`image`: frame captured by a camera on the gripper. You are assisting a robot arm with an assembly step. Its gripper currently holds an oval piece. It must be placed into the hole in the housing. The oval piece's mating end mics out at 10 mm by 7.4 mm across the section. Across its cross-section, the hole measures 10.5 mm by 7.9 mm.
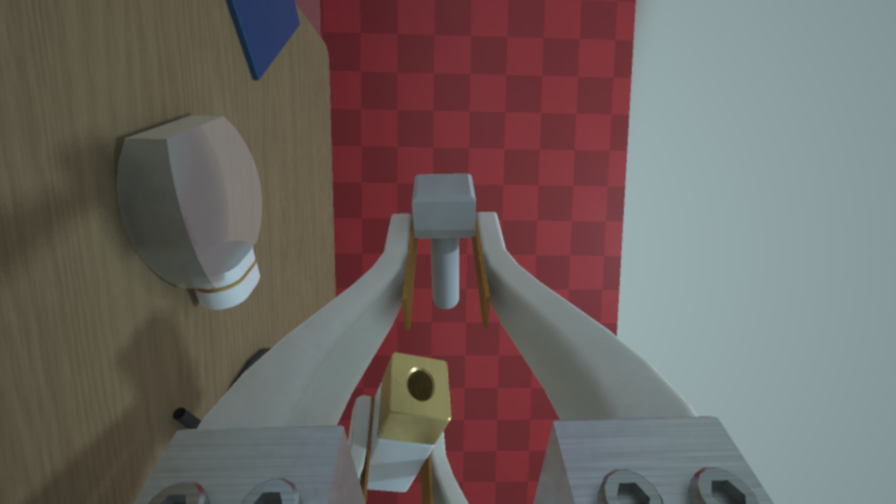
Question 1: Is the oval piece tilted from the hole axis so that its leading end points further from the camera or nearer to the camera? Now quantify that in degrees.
6 degrees further

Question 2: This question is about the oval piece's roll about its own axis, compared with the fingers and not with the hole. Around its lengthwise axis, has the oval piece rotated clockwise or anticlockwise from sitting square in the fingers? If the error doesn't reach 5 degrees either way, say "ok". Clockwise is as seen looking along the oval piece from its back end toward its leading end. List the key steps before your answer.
Across its leading end, its midline runs from (432, 297) to (458, 296)
Square in the fingers, that would run from (432, 297) to (458, 296)
So it's rolled about 0°
Answer: ok

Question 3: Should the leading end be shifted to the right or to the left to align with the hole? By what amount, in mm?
4.2 mm right

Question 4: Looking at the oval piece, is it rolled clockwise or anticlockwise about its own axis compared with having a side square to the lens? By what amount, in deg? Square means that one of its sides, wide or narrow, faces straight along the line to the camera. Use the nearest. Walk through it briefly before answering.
Across its leading end, its midline runs from (432, 297) to (458, 296)
Square to the camera, that would run from (432, 297) to (458, 296)
So it's rolled about 0°
Answer: 0 degrees

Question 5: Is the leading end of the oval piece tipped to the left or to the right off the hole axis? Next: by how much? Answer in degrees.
19 degrees right

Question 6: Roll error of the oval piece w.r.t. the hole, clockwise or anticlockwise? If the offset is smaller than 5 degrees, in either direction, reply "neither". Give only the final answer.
neither

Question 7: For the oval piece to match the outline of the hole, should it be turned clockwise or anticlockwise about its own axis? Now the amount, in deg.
3 degrees anticlockwise

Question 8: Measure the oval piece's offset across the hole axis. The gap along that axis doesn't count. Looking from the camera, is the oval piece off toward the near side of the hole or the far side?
Far side

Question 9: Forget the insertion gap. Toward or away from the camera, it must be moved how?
Toward the camera
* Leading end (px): (445, 297)
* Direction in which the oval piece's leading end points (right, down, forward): [0.01, 0.82, 0.57]
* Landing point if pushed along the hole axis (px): (419, 354)
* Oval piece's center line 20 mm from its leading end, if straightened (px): (471, 240)
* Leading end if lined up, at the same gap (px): (449, 325)
